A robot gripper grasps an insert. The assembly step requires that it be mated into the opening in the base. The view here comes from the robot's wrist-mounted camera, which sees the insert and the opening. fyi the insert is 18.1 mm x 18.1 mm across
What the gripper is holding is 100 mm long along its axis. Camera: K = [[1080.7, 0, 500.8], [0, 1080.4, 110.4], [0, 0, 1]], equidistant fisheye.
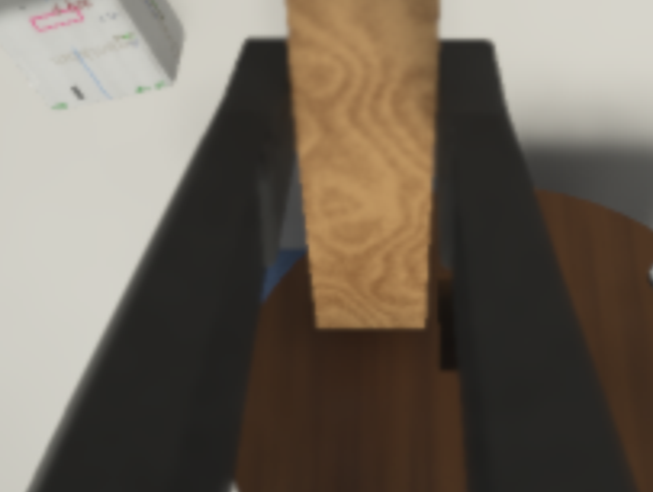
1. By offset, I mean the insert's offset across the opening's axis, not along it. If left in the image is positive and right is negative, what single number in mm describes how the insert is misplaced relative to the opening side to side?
+21.4 mm
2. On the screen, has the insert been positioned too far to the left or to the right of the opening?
It has been positioned too far to the left.
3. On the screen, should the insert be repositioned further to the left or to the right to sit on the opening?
It should be repositioned further to the right.
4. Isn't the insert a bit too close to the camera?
No
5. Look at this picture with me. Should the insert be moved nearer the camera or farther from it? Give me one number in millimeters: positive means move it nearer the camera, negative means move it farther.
+3.9 mm
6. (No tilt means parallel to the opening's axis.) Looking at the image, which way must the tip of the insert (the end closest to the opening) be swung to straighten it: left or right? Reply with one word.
left
